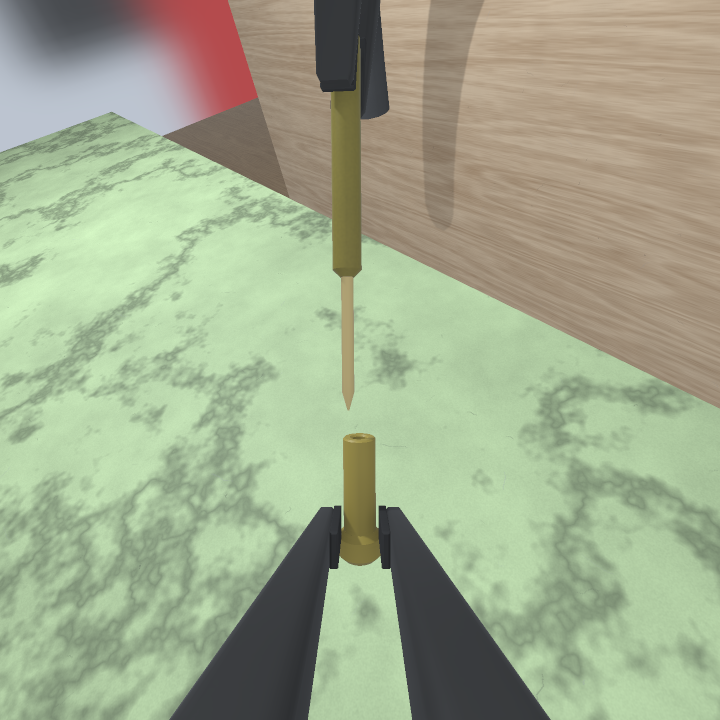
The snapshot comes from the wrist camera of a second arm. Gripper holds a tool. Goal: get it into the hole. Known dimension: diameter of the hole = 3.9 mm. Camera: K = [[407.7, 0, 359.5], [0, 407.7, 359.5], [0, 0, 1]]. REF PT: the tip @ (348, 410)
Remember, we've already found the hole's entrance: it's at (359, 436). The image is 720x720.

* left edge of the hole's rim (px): (351, 436)
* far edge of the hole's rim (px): (359, 434)
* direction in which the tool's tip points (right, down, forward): [0.01, 1.00, 0.05]
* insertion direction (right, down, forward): [0.01, 1.00, 0.07]
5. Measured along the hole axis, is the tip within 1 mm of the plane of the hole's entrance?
no
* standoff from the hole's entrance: 7 mm
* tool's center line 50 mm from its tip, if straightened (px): (346, 205)
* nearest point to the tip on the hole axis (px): (358, 409)
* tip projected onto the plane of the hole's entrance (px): (348, 438)
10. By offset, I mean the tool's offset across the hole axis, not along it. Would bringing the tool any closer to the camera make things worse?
Yes
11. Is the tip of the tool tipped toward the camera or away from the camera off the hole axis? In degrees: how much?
toward, 1°
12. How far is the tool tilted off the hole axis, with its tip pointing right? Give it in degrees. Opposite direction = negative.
0
